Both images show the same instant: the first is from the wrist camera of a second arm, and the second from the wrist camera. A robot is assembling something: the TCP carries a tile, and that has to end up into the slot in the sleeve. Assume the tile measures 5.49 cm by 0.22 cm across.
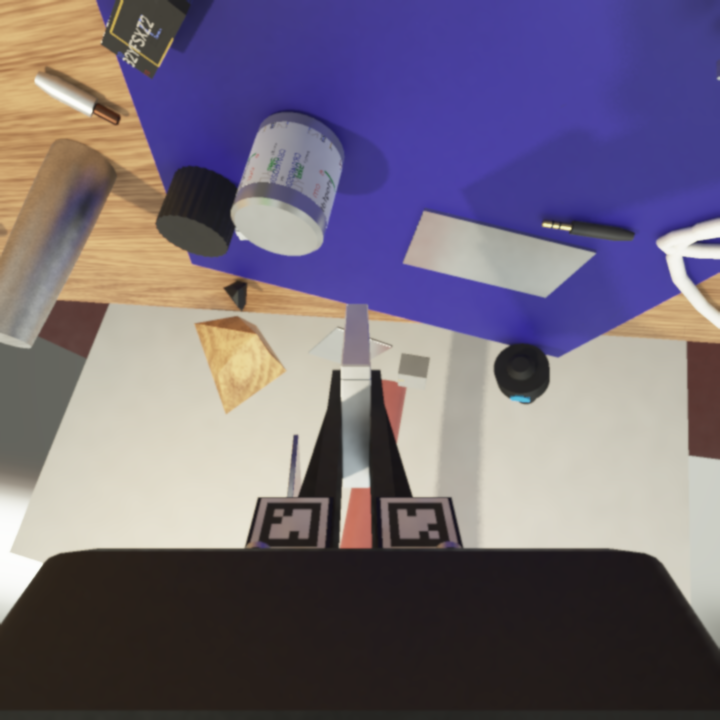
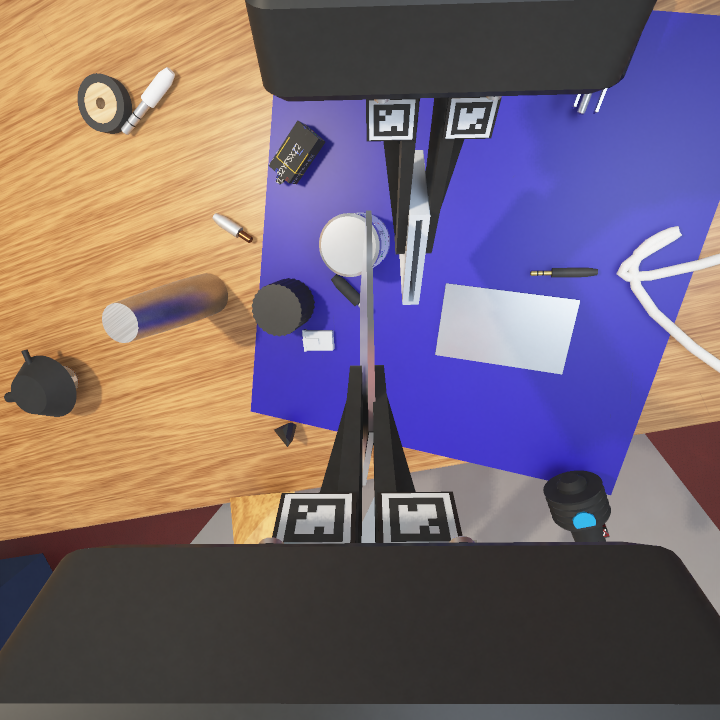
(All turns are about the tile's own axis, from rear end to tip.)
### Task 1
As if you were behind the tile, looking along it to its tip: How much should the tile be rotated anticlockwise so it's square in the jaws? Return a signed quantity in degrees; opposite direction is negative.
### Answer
4

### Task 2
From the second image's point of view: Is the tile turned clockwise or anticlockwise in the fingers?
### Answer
Clockwise
